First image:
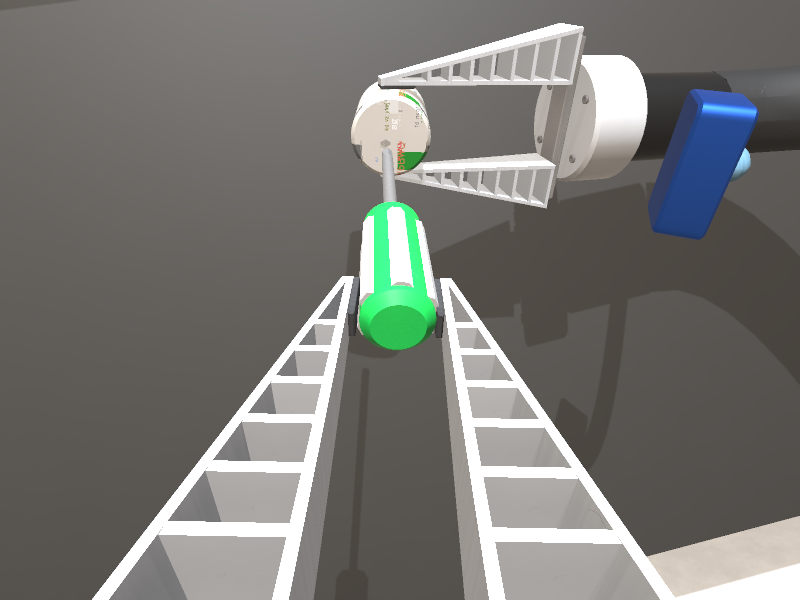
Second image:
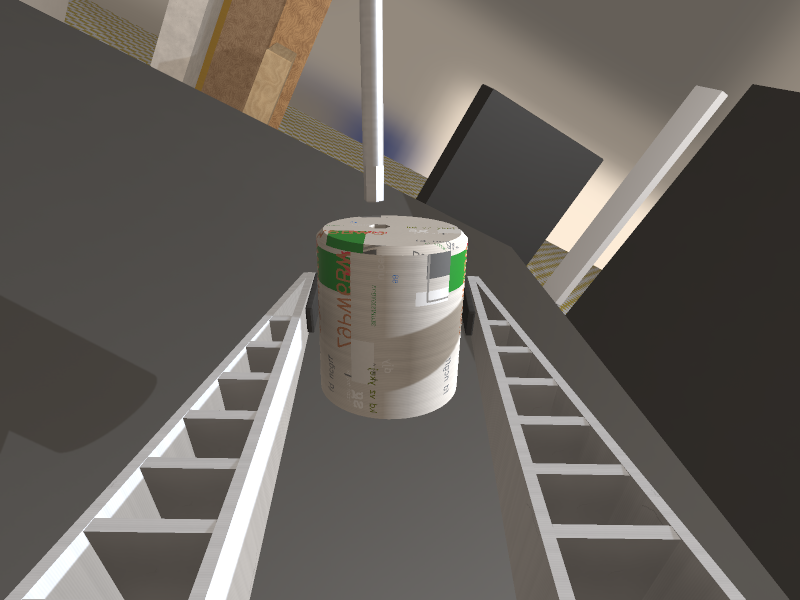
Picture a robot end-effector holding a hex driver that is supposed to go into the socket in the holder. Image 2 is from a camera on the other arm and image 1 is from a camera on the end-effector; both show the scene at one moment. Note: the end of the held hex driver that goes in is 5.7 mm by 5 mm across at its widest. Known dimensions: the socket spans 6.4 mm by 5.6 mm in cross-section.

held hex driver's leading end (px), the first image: [386, 152]
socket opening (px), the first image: [385, 145]
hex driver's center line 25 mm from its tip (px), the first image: [388, 169]
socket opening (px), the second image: [379, 226]
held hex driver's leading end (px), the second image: [373, 201]
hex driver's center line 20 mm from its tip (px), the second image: [372, 126]
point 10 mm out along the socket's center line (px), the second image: [380, 191]
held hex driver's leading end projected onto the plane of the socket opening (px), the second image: [373, 226]
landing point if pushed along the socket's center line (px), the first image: [387, 148]

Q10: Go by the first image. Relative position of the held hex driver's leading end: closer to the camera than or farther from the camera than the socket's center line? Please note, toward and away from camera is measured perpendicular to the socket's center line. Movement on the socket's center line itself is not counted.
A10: farther

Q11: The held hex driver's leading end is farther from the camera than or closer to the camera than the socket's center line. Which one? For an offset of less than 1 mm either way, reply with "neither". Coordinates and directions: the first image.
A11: farther

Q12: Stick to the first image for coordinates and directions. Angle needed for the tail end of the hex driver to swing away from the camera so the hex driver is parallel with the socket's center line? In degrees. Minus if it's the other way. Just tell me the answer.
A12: -1

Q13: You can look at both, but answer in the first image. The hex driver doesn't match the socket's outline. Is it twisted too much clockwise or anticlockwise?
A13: clockwise

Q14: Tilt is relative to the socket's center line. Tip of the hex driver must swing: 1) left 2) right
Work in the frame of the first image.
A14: 2

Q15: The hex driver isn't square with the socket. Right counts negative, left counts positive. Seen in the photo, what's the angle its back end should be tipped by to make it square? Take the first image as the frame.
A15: 2°

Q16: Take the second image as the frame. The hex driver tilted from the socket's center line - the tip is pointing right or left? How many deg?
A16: 1° right
